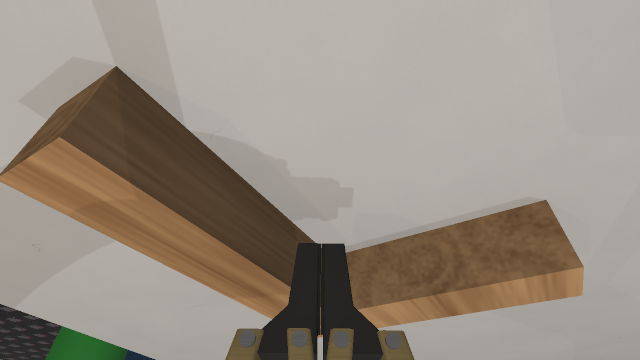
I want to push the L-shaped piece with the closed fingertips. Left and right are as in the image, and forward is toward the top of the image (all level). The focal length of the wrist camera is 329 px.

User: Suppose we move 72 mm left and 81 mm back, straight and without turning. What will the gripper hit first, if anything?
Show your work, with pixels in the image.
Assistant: Path of the gripper's tip: (321, 257) to (195, 324)
Height above the table: 25 mm to 25 mm
After 6 mm, a finger hits the L-shaped piece at (289, 287).
Answer: The L-shaped piece
